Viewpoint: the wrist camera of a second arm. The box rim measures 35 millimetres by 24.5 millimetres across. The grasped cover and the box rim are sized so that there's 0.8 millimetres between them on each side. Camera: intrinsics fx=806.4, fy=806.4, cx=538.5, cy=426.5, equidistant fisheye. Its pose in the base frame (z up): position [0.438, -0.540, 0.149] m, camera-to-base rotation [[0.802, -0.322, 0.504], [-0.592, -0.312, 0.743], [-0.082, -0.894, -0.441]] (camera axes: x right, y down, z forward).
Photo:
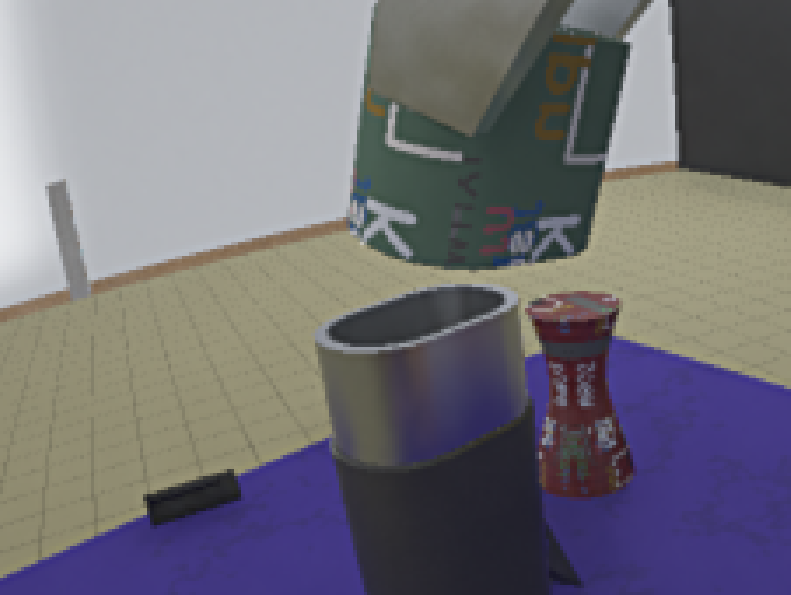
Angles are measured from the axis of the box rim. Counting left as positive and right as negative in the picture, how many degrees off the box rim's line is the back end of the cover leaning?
-14°
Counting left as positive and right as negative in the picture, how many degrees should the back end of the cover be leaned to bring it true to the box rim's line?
14°
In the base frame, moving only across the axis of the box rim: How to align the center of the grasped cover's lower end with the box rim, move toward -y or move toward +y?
+y
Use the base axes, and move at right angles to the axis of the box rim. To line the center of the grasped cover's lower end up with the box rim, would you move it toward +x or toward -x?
-x
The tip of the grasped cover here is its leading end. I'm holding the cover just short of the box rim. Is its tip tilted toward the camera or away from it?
Away from the camera.
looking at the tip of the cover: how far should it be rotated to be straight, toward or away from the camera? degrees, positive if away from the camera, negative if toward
-7°
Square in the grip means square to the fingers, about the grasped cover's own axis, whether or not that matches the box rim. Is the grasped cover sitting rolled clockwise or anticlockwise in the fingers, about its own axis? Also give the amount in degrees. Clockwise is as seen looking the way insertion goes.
clockwise, 30°
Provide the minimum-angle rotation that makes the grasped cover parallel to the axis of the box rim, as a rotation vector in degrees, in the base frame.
[-13, -9, 0]
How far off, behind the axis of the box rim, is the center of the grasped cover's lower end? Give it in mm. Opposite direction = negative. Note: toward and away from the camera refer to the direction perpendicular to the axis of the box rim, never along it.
-3.6
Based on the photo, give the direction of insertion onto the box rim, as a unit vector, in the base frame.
[0.00, 0.00, -1.00]
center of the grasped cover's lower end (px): (471, 231)
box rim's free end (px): (417, 313)
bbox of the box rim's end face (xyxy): [314, 282, 518, 351]
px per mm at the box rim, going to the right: 6.1
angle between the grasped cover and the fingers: 14°
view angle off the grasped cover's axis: 72°
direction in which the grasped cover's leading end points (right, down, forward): [-0.18, 0.84, 0.51]
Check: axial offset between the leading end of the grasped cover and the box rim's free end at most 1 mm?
no
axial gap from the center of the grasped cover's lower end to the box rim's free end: 13.1 mm
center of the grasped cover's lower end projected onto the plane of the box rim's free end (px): (480, 311)
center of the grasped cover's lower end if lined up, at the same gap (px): (406, 235)
